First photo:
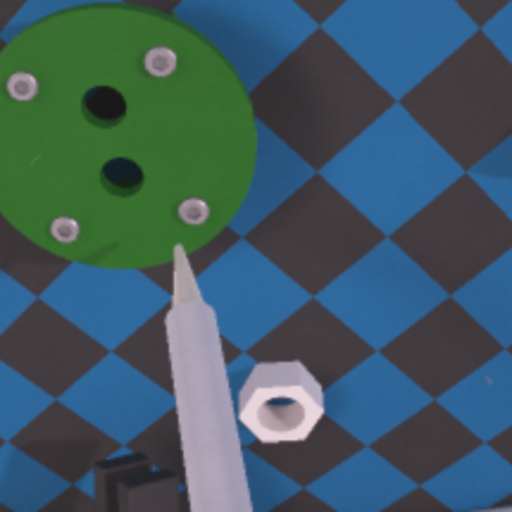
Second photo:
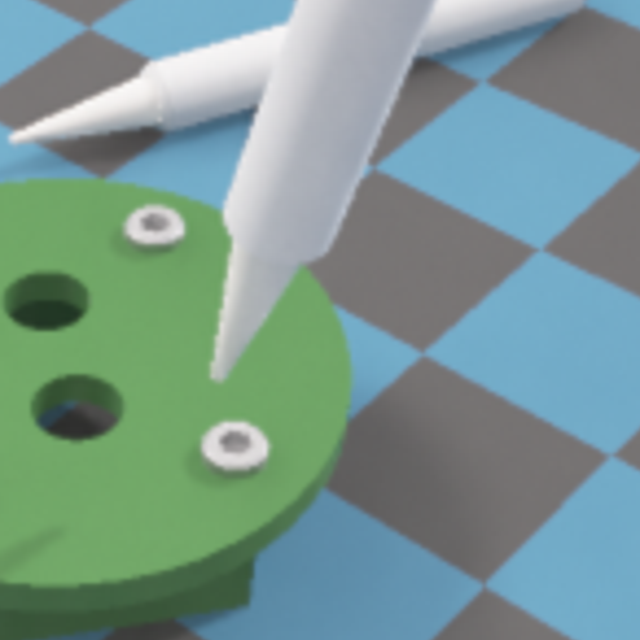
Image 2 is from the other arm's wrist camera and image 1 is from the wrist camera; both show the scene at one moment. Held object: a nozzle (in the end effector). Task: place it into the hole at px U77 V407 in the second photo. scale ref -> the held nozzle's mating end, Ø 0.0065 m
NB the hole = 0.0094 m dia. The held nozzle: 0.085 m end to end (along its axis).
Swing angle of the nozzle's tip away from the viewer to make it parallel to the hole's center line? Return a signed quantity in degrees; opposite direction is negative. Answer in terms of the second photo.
-7
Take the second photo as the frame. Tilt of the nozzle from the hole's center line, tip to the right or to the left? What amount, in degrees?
left, 10 deg
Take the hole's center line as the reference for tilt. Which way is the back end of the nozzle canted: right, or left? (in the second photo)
It's canted right.
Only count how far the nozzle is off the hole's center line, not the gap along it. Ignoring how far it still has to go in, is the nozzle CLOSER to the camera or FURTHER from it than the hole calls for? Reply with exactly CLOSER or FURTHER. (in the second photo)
CLOSER
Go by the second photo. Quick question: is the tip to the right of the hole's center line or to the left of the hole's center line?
right
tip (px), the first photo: (178, 246)
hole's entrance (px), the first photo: (121, 177)
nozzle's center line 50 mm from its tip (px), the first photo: (211, 447)
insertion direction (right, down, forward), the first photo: [0.06, -0.53, 0.85]
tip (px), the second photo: (218, 376)
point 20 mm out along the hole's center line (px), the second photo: (76, 252)
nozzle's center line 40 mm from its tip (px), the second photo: (351, 39)
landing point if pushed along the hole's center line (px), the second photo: (211, 469)
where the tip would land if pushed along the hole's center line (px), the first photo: (183, 215)
